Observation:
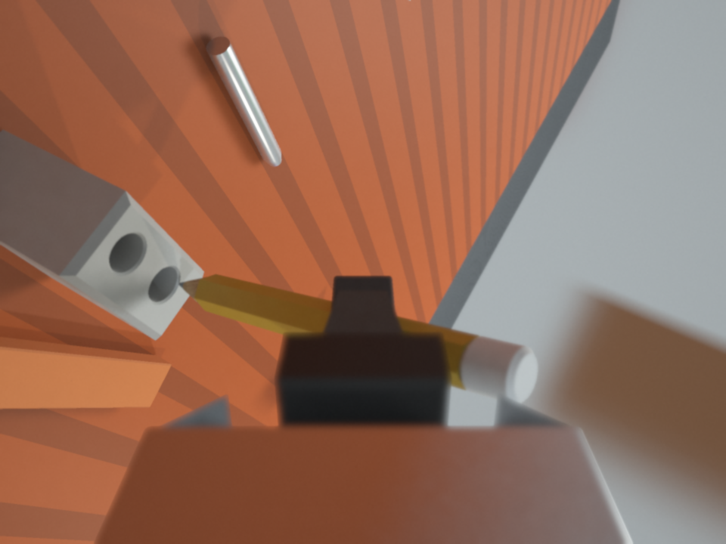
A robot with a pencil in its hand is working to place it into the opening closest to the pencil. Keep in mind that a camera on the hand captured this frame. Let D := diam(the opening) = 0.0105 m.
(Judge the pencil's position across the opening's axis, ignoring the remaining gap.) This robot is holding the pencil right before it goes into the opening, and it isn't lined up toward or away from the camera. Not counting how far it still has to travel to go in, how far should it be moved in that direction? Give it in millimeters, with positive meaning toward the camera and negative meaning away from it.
+5.4 mm
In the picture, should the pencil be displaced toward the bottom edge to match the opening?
Yes
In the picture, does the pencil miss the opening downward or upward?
It misses upward in the picture.
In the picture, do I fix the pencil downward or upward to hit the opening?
Fix it downward in the picture.
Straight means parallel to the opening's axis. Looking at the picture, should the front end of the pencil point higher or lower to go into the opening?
higher
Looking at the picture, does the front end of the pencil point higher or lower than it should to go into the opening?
lower
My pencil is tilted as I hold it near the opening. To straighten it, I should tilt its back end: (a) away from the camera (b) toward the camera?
a
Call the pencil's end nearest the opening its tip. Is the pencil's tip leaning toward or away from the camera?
It's leaning away from the camera.
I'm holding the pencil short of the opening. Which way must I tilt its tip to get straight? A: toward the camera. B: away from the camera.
A
